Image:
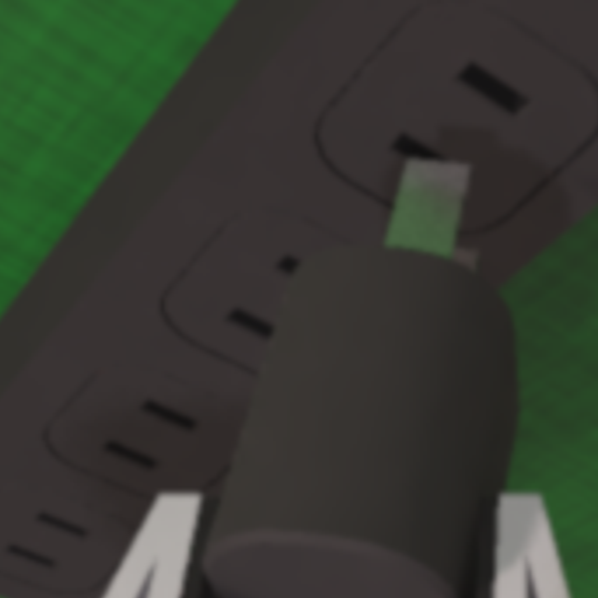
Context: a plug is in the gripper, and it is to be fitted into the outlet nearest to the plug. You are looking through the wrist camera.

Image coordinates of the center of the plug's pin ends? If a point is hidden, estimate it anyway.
[445, 208]
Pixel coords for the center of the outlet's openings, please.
[458, 127]
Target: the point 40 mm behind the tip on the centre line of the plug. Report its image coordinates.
[364, 543]
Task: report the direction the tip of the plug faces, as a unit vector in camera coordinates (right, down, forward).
[0.13, -0.84, 0.53]
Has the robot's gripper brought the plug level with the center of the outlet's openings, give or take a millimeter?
no
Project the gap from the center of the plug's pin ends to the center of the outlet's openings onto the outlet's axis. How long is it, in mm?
12 mm
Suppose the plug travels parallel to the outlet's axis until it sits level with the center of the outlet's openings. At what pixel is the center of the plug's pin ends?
[457, 133]
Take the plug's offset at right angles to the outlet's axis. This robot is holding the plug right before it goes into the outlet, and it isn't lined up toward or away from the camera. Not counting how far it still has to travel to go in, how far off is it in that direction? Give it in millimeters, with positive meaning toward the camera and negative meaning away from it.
-1 mm
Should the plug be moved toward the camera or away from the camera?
toward the camera
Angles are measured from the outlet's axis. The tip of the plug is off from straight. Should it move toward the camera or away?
away
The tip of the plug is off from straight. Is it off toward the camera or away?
toward
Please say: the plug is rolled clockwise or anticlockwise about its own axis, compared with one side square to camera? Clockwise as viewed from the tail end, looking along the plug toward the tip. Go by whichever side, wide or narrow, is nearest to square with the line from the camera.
anticlockwise
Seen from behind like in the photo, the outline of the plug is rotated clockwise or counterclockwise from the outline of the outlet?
counterclockwise
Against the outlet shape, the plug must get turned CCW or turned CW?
CW
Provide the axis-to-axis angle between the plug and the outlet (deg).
6°
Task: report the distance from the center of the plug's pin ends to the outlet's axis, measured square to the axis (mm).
1 mm
